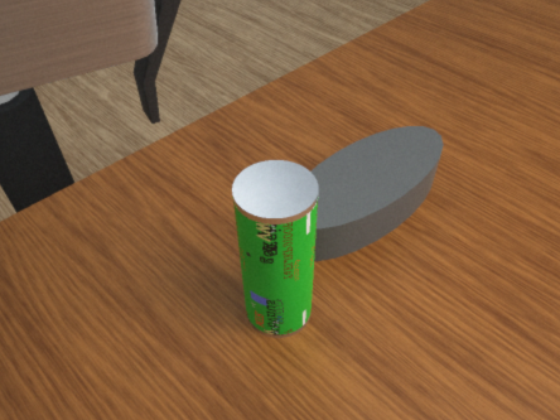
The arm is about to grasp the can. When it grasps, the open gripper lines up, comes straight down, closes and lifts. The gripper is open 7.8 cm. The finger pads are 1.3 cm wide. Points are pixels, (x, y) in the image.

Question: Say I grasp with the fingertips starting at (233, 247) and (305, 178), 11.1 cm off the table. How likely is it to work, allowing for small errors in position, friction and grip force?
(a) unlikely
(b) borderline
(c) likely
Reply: c
